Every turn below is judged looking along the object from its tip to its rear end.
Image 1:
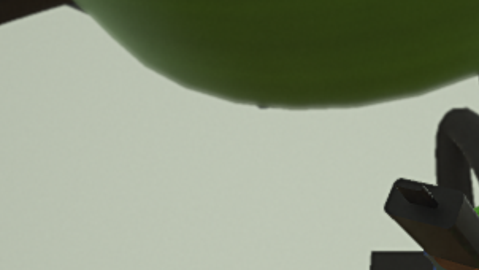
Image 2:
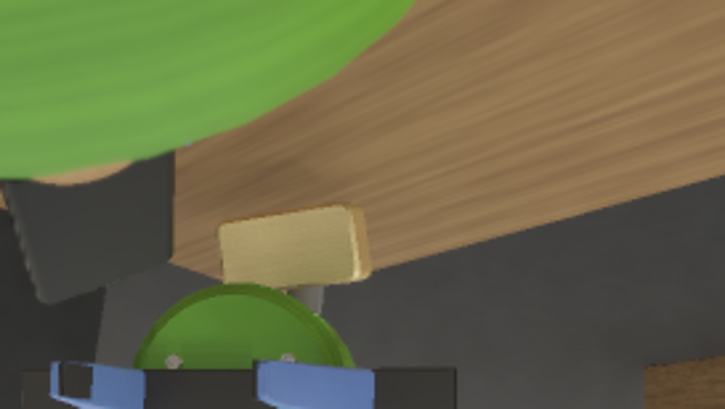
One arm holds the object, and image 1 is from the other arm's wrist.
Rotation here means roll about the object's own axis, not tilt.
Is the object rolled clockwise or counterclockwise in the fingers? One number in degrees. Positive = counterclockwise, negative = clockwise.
-15
